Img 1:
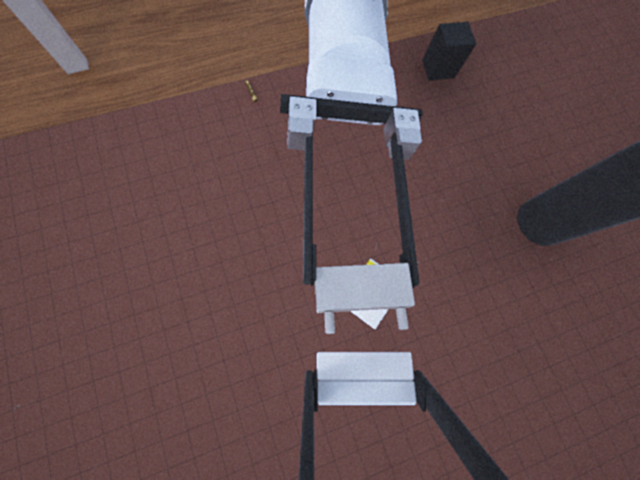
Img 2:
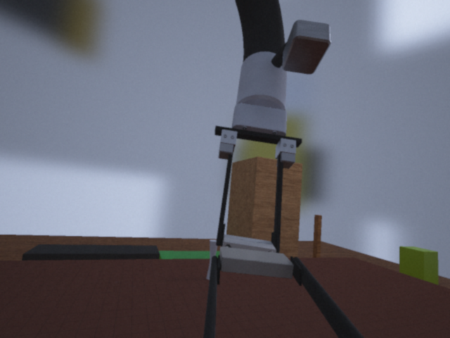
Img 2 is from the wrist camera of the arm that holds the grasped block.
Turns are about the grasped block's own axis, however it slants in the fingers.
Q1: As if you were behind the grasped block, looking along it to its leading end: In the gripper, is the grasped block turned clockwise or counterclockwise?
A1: Clockwise

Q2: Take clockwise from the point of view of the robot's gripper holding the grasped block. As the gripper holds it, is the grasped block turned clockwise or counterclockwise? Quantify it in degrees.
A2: Clockwise, 7 degrees

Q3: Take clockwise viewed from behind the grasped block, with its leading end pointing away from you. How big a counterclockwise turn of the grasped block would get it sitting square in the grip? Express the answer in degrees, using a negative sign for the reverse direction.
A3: 7

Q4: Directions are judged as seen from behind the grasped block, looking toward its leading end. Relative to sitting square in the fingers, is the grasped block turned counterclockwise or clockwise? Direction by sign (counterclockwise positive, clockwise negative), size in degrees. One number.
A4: -7
